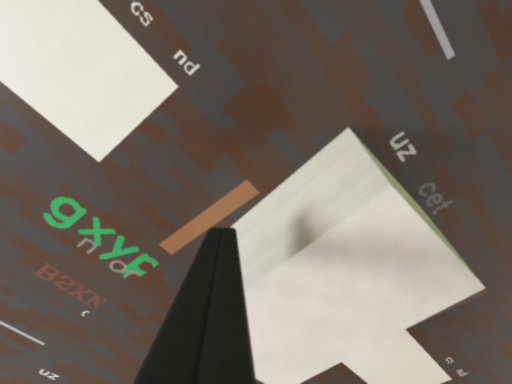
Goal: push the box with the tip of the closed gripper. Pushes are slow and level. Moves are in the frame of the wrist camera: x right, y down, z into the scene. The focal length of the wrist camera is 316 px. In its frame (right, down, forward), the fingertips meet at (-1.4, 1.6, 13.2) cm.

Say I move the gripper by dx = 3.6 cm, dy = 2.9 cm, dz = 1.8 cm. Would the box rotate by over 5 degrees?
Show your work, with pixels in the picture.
The push goes from (222, 230) to (302, 287).
In the picture, it goes mostly right.
The center of mass is at (313, 268). Projected to the push's height, it's at (320, 302).
The push's line passes through the center of mass.
Pushing right, through the center of mass, slides it with almost no turn.
Answer: No
